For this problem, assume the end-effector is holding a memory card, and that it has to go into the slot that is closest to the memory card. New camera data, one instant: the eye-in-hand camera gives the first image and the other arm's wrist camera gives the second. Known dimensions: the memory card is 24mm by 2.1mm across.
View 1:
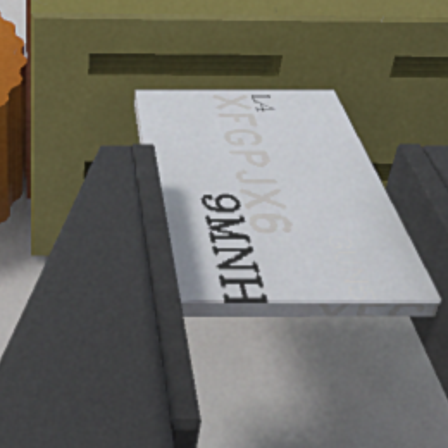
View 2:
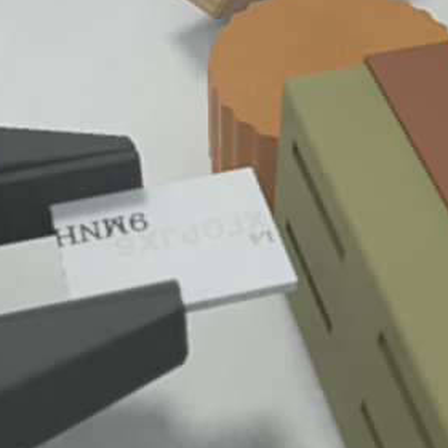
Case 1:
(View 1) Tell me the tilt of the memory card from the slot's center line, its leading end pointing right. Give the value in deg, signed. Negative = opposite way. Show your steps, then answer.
Leading end at [233, 96]
30 mm back along its center line: [297, 292]
If it were straight, that would be at [297, 292]
The difference has a component of 0.0 px left
At about 11.34 px/mm, that's 0.0 / 11.34 = 0.0 mm
Its back end leans asin(0.0 / 30) = 0° that way
Answer: 0
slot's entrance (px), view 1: [184, 64]
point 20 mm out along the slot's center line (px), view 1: [210, 165]
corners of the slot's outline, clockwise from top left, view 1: [88, 53], [282, 55], [278, 76], [88, 74]
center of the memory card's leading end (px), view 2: [273, 226]
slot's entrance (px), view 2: [317, 199]
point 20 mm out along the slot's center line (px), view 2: [192, 223]
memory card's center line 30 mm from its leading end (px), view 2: [76, 265]
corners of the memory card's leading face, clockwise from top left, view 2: [251, 167], [298, 280], [296, 289], [251, 177]
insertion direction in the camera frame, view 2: [0.97, -0.22, 0.13]
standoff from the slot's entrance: 8.6 mm
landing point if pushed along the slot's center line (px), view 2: [327, 215]
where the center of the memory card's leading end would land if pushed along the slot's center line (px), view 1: [221, 58]
